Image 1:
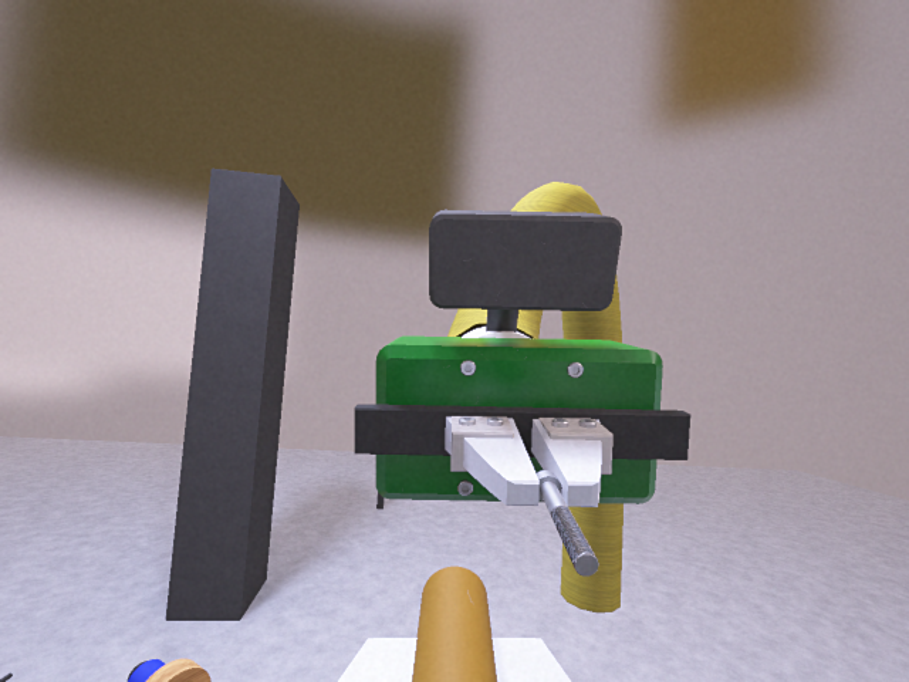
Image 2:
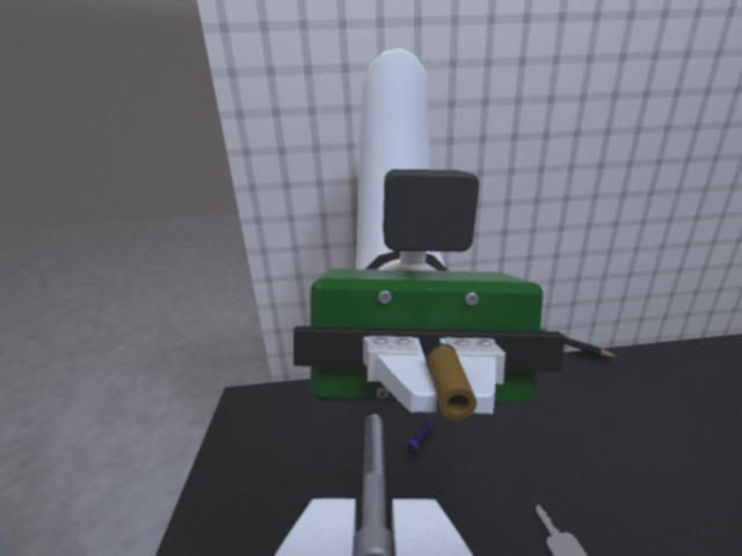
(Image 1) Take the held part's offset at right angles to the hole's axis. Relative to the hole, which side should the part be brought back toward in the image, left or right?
Left
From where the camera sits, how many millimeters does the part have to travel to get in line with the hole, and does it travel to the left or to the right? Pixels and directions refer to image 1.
20.4 mm, to the left
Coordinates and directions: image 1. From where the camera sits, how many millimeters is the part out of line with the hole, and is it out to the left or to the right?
20.4 mm, to the right
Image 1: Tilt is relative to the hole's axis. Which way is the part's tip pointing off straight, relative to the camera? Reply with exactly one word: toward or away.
away
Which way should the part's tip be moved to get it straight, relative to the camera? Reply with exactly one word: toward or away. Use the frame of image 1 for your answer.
toward
